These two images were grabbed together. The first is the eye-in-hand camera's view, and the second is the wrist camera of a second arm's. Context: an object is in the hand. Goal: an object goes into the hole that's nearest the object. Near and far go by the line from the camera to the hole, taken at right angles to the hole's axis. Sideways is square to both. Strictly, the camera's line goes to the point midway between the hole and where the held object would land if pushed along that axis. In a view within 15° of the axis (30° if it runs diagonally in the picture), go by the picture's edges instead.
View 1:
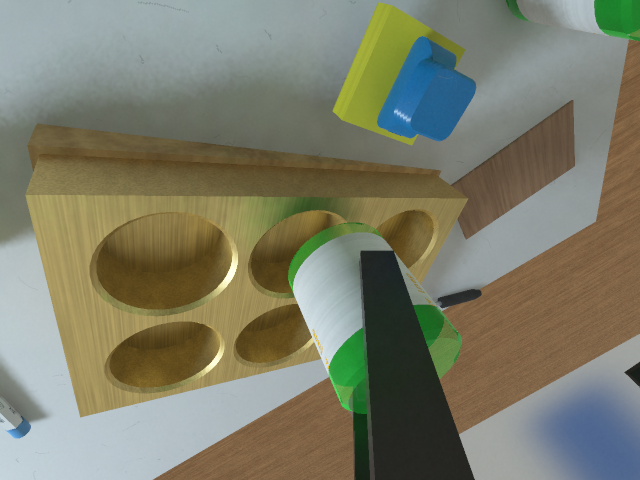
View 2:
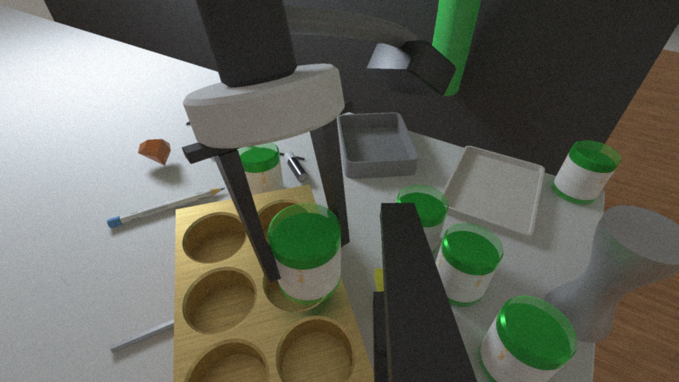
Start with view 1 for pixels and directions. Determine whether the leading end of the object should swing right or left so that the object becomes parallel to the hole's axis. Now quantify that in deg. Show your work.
Leading end at (335, 261)
20 mm back along its center line: (354, 293)
If it were straight, that would be at (356, 291)
The difference has a component of 2.3 px left
At about 2.4 px/mm, that's 2.3 / 2.4 = 1.0 mm
Its rear end leans asin(1.0 / 20) = 3° that way, so its leading end points right
Answer: 3° left
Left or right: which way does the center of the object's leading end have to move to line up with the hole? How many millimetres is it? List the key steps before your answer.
Leading end at (335, 261), hole at (303, 257)
Gap along the axis ≈ 13.6 mm
Pushed straight in, it lands at (323, 243)
Its miss has a component of 24.8 px right
Scale that way ≈ 2.07 px/mm
Offset = 24.8 / 2.07 = 12.0 mm
Answer: 12.0 mm left
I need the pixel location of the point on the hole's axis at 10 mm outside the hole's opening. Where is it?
(311, 271)
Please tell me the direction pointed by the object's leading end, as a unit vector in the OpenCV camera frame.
[-0.36, -0.62, 0.70]
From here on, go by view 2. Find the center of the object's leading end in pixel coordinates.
(309, 277)
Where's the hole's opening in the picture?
(297, 278)
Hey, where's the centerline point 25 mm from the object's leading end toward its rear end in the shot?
(307, 258)
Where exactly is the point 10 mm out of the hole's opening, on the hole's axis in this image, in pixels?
(296, 272)
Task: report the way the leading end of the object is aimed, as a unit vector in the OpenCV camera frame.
[0.00, 0.70, 0.71]
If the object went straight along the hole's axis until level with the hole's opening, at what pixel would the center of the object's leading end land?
(310, 285)
